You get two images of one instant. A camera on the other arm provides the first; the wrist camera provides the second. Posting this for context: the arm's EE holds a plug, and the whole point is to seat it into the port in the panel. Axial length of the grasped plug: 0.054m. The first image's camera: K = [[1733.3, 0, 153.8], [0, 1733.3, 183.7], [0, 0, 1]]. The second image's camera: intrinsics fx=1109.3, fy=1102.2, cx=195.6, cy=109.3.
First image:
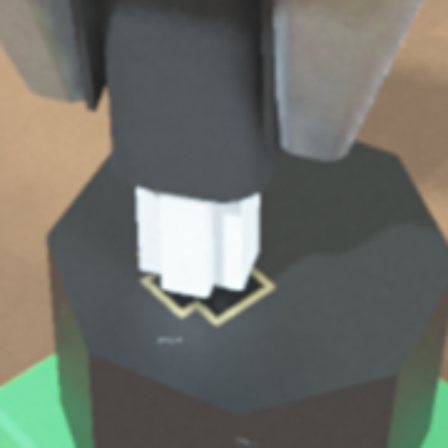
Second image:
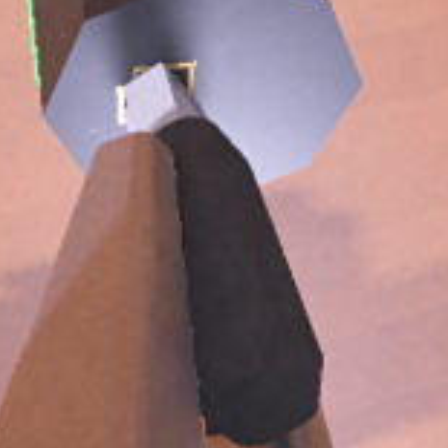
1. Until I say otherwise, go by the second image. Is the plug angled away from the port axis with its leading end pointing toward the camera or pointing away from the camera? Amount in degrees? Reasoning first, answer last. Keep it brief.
If it were straight, the plug would be seen about 44° from end-on
It's seen about 39° from end-on
Its back end leans 44 - 39 = 5° toward the camera, so its leading end points away from the camera
So: 5 degrees away
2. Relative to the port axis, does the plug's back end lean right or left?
right
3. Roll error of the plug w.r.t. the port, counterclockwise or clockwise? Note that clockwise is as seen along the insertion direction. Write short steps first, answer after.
Across its leading end, its midline runs from (139, 115) to (190, 82)
Matched to the port, that would run from (133, 102) to (194, 94)
So it's rolled about 33° counterclockwise
So: counterclockwise
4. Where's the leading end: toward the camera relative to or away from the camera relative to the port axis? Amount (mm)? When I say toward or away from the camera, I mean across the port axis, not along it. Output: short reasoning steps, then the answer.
The second image: leading end at (164, 98), port at (163, 100)
The first image: leading end at (199, 261), port at (205, 270)
Let g be the gap along the axis, d the offset away from the second image's camera, and s the offset to the right in the second image
s ≈ 0.2 mm
In the second image it looks -0.3 mm out along the axis: 0.69 g + 0.72 d = -0.3
In the first image it looks 1.0 mm out along the axis: 0.66 g - 0.48 d + 0.57 s = 1.0
Solving: g = 0.6 mm, d = -1.0 mm
So: 1.0 mm toward
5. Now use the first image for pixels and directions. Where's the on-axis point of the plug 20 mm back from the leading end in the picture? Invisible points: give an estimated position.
(197, 120)
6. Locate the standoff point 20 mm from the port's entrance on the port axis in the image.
(207, 142)
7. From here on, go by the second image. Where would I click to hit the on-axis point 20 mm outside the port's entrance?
(186, 204)
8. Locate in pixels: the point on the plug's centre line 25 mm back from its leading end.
(202, 220)
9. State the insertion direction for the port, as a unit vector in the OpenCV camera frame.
[-0.17, -0.68, 0.71]
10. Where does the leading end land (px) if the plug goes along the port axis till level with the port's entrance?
(163, 95)
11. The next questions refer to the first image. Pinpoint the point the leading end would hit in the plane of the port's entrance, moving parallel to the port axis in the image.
(199, 265)
